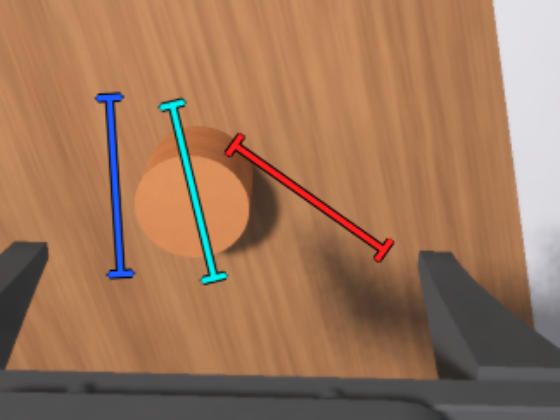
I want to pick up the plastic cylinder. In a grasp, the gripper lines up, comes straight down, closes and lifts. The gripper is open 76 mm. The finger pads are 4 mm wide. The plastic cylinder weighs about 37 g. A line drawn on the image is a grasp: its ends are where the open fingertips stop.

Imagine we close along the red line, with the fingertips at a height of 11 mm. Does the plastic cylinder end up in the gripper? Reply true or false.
false
